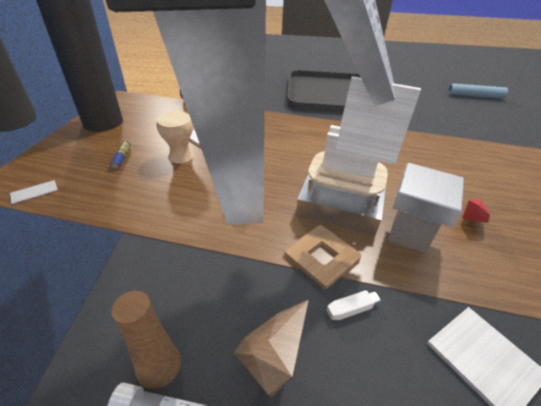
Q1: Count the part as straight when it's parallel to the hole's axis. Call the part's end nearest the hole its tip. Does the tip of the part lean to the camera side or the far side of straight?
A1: It leans to the camera side, by 9°.
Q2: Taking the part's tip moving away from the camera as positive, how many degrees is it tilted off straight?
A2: -9°
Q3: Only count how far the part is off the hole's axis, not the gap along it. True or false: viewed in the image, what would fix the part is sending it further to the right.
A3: False
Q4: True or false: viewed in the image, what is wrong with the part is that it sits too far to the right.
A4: True
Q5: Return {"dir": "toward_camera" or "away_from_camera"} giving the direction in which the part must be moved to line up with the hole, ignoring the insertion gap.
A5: {"dir": "away_from_camera"}
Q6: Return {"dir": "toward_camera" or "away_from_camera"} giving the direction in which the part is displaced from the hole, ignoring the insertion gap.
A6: {"dir": "toward_camera"}
